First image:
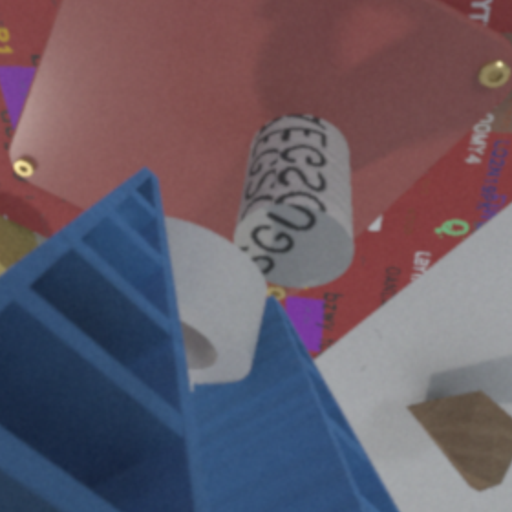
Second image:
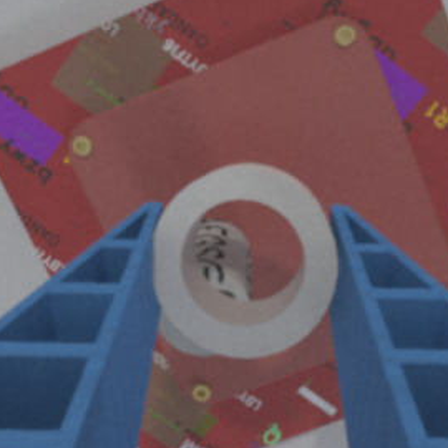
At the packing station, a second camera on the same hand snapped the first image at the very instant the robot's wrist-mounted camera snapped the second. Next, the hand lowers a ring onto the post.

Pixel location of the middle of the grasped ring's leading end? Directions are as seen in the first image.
x=177, y=268
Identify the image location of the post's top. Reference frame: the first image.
x=292, y=248
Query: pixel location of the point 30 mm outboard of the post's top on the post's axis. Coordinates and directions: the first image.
x=279, y=424
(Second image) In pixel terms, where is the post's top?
x=202, y=311
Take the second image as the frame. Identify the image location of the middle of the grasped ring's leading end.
x=248, y=245
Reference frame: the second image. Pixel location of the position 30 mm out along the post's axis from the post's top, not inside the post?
x=183, y=424
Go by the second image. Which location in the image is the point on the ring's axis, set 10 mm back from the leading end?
x=243, y=258
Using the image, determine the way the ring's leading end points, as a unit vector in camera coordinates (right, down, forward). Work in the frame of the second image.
[0.09, 0.03, 0.99]
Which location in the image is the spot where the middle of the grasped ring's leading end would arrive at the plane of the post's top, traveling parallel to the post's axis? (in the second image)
x=248, y=234
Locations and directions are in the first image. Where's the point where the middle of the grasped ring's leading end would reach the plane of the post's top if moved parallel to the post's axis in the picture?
x=183, y=247
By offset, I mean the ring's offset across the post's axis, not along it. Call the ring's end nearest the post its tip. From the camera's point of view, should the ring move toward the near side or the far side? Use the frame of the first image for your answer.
Toward the near side.
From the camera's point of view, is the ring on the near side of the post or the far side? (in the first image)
The far side.
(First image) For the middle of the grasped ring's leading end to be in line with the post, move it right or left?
right
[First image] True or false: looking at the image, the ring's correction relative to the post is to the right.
True
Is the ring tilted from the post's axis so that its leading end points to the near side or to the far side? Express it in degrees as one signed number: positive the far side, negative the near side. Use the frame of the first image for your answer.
-11.5
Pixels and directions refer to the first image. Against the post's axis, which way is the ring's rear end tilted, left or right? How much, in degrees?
left, 4.5°
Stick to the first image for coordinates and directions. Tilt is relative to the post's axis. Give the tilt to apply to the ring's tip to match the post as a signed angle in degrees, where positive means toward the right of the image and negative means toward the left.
-4.5°
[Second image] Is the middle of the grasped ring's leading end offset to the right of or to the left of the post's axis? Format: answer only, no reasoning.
right
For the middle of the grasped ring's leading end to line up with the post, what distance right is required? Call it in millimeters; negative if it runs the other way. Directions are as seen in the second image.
-8
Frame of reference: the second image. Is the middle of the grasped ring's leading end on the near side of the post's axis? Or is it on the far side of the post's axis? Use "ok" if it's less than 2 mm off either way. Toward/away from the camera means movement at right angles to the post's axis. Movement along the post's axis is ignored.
near side
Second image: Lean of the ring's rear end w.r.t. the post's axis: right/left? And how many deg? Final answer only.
left, 5.8°
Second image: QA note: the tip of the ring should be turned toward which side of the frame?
Left
